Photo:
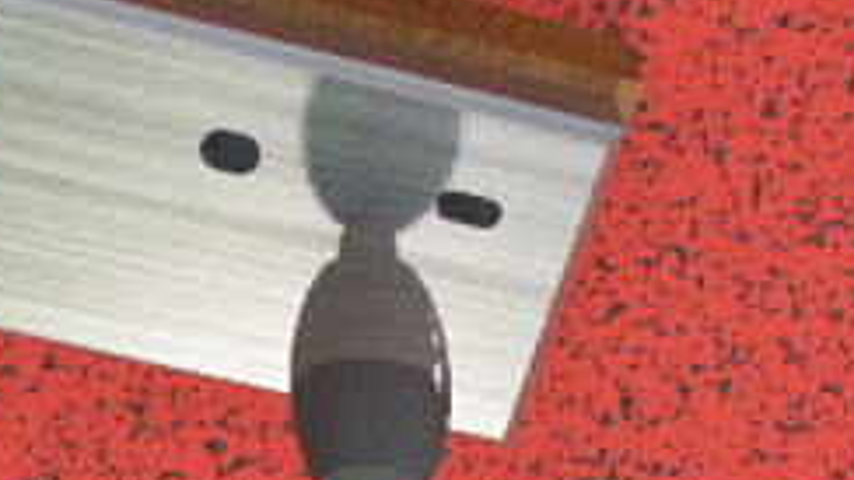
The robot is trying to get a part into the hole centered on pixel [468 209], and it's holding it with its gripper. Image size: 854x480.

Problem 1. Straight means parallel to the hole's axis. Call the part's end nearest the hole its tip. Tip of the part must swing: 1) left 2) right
1
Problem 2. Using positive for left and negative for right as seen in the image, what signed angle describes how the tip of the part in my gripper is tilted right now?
-2°
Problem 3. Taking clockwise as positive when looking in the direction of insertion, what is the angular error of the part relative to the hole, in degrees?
-6°
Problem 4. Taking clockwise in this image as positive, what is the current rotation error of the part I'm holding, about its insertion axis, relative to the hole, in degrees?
-6°
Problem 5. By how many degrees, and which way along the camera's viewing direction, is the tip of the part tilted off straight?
23° toward the camera
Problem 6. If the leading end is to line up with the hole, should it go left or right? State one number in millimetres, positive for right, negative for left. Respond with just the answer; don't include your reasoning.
+9.0
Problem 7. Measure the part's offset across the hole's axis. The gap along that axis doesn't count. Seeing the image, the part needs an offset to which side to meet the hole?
The right
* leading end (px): (367, 226)
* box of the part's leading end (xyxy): [348, 220, 387, 233]
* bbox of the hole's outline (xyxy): [435, 190, 501, 228]
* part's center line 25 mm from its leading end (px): (371, 459)
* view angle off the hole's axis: 24°
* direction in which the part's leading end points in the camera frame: [0.00, -0.83, 0.56]
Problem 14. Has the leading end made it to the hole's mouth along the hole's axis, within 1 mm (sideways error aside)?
yes
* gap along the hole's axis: 0.5 mm
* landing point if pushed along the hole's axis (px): (367, 224)
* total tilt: 23°
